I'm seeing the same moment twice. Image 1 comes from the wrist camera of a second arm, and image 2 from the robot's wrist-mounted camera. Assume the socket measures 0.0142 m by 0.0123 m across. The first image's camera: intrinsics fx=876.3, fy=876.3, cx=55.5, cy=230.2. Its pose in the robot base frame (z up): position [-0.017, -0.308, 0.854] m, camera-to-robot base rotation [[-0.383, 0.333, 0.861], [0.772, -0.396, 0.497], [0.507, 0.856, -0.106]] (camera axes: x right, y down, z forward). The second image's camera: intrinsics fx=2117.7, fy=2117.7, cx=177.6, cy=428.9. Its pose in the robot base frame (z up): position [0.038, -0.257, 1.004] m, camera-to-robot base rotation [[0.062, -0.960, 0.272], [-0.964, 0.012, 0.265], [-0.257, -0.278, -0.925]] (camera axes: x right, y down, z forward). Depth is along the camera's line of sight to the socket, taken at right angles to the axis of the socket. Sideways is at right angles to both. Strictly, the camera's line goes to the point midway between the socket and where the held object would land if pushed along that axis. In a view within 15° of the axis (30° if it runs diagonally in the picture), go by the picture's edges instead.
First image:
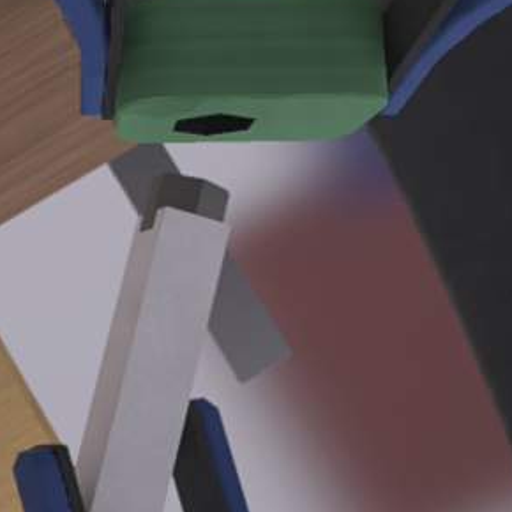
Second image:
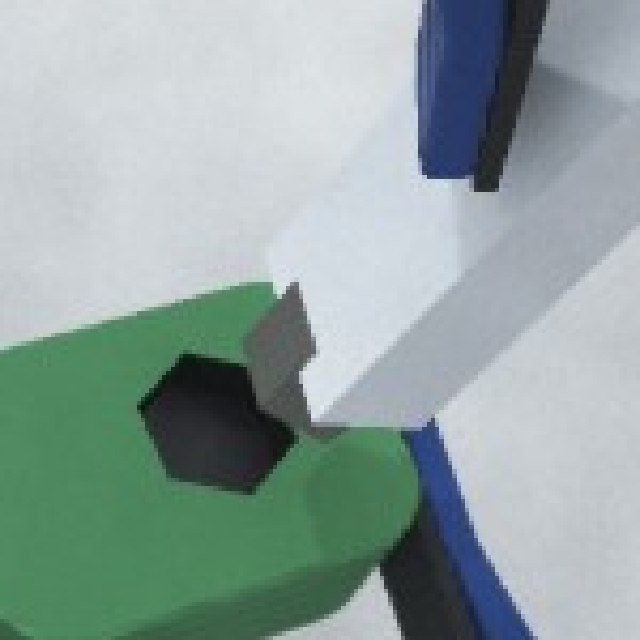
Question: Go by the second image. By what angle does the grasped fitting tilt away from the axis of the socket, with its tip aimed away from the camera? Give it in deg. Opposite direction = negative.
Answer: -11.8
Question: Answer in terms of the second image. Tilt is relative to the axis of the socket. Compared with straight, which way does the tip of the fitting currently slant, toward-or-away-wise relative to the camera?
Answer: Toward the camera
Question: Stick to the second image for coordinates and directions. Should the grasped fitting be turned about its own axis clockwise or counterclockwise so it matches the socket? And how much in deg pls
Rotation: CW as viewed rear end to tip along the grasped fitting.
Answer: Counterclockwise, 11.7 degrees
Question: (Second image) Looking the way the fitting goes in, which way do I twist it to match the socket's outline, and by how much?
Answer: Counterclockwise, 11.7°
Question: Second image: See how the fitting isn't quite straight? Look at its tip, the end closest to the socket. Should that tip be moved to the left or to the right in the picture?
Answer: Right
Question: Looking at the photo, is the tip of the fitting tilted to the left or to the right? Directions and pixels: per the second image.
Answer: To the left.
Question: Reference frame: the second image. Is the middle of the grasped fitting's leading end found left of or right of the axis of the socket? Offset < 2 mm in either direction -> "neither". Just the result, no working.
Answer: Right
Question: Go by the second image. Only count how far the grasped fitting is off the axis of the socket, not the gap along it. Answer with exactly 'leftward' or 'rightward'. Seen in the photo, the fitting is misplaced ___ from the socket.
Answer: rightward
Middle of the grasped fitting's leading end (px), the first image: [191, 184]
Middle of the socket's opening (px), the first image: [213, 125]
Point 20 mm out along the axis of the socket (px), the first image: [217, 250]
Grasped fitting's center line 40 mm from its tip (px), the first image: [128, 440]
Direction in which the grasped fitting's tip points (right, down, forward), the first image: [0.25, -0.96, 0.13]
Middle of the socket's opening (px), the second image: [217, 422]
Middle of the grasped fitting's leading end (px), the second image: [304, 379]
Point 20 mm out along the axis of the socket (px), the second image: [281, 304]
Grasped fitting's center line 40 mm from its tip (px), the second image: [600, 70]
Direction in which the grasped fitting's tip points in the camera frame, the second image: [-0.45, 0.50, 0.74]
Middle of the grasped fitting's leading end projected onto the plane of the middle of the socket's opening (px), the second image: [271, 434]
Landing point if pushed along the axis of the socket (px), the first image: [189, 121]
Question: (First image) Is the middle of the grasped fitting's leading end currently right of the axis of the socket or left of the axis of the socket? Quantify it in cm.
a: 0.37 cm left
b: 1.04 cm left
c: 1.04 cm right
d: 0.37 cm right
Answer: a
